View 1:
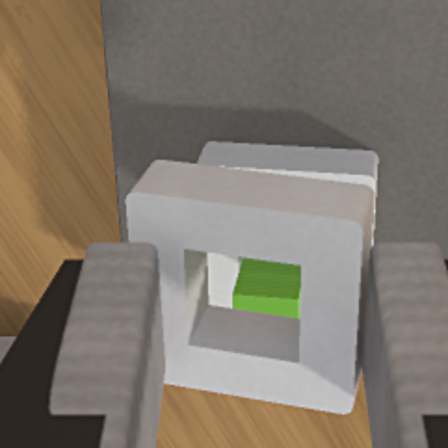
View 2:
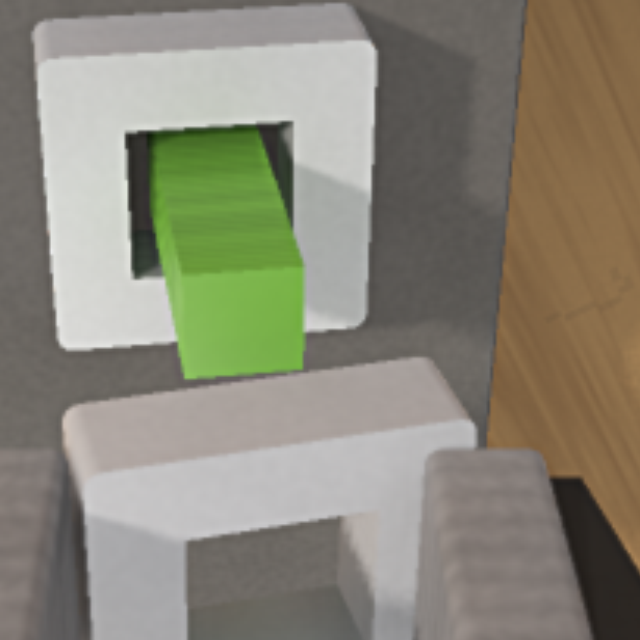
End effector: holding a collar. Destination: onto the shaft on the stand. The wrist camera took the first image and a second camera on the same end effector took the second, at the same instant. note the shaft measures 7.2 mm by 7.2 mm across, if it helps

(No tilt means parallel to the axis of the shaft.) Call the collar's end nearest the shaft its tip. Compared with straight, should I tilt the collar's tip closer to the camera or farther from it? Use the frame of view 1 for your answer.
Farther from the camera.

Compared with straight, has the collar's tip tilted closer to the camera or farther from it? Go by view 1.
Closer to the camera.

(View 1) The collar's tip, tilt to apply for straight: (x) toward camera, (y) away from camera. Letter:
y

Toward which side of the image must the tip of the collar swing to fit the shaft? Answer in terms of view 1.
Left

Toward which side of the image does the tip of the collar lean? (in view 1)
Right

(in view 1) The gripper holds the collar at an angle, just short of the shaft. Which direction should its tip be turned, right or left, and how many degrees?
Left, 6.2 degrees

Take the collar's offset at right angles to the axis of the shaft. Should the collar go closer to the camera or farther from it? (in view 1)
Farther

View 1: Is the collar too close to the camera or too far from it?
Too close

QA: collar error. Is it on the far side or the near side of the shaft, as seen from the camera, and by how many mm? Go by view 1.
Near side, 10.8 mm
